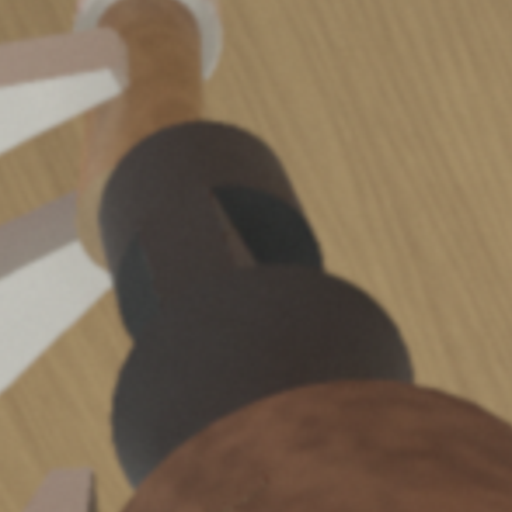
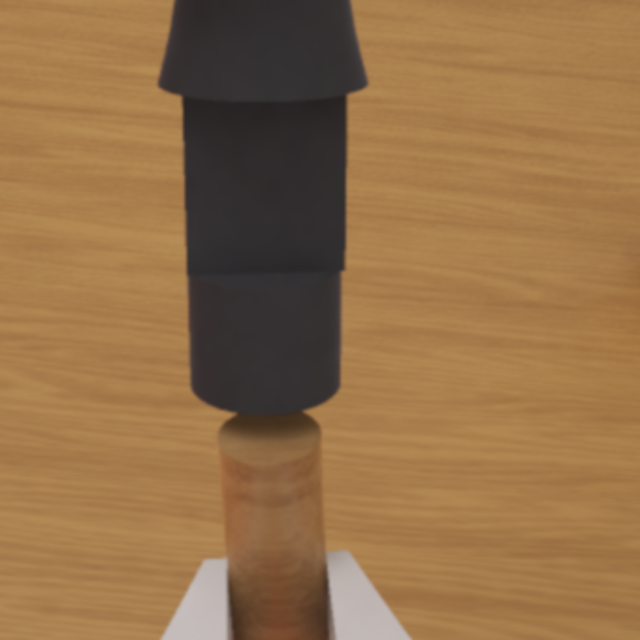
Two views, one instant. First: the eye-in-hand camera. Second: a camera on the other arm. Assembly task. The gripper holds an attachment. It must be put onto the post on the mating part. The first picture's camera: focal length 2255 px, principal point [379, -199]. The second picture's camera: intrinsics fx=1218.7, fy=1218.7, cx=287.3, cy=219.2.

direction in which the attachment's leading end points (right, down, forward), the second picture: [0.00, 0.96, 0.28]
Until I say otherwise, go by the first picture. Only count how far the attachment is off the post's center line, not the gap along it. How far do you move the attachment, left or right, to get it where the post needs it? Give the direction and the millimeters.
4.8 mm left
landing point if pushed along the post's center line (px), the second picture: [267, 408]
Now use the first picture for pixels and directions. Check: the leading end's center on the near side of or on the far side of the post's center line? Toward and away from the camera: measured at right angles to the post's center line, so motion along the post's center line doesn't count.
near side
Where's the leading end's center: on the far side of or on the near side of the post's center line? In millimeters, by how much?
near side, 2.6 mm
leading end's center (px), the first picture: [196, 210]
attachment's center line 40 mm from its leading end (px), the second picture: [262, 39]
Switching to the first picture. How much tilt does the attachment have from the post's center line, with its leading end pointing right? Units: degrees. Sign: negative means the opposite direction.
-8
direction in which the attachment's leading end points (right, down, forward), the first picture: [-0.22, -0.24, 0.95]
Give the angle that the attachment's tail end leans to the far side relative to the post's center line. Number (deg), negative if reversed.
-1
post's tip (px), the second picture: [269, 434]
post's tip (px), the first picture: [141, 221]
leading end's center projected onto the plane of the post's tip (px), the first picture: [195, 194]
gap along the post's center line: 3.3 mm
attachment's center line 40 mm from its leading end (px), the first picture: [275, 437]
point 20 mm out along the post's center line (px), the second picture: [260, 275]
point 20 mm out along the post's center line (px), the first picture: [137, 327]
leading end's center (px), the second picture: [265, 384]
